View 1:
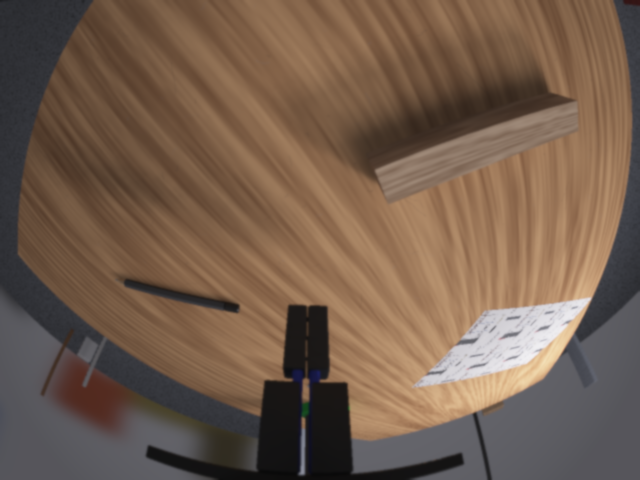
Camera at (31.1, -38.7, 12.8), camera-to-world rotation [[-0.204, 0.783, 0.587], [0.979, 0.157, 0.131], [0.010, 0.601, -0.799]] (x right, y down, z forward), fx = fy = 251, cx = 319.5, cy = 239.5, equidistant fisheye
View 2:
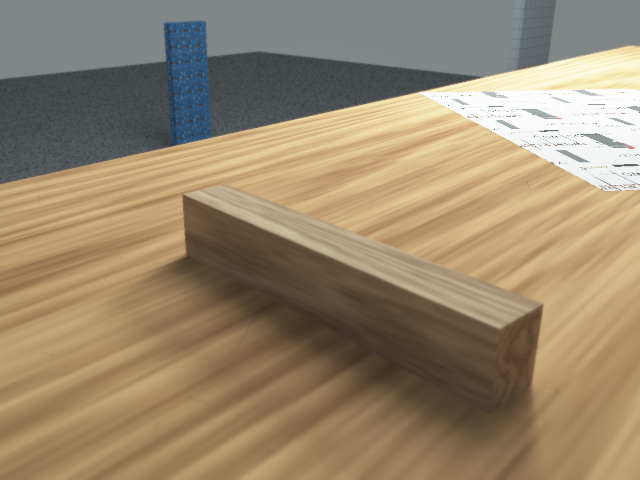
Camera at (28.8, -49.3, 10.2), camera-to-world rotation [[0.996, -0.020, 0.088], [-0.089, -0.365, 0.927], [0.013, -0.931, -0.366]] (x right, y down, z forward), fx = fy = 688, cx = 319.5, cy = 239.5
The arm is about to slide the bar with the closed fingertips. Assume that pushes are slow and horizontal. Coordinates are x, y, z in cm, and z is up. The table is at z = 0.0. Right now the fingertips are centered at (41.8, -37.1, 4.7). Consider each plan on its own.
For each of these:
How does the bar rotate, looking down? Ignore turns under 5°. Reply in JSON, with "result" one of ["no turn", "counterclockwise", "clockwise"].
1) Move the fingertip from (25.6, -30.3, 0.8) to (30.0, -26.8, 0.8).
{"result": "clockwise"}
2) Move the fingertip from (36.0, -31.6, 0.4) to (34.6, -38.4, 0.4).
{"result": "clockwise"}
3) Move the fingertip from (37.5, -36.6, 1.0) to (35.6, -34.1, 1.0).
{"result": "no turn"}
